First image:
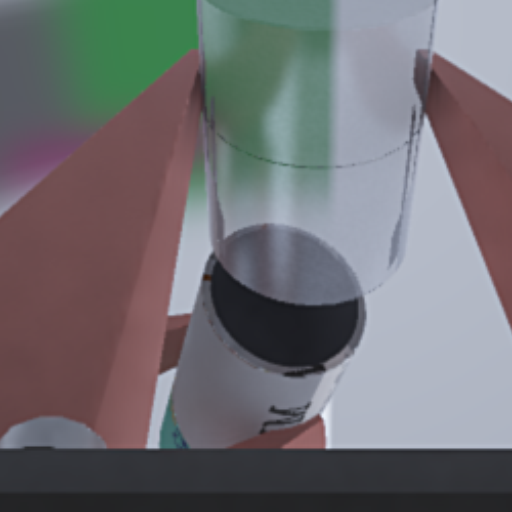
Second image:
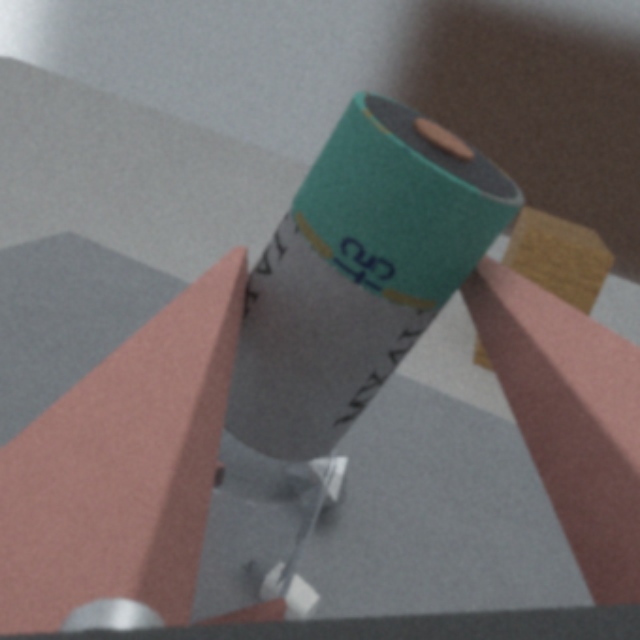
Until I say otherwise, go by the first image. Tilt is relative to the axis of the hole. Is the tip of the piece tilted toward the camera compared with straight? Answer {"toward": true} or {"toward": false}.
{"toward": true}
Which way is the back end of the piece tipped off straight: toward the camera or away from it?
The back end is tipped away from the camera.
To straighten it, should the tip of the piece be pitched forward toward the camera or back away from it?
The tip should be pitched back away from the camera.
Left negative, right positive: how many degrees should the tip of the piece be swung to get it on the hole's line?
-13°
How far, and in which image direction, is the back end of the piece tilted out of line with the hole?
13° to the left
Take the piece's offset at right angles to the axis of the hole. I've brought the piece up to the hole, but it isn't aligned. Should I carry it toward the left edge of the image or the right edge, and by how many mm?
The right edge, 3.9 mm
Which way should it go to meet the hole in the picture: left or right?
Right
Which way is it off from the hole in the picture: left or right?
Left
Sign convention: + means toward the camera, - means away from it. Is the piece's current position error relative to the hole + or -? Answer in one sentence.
The error is +.
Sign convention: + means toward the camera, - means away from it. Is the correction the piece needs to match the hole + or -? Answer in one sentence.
The correction is -.
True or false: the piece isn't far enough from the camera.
True
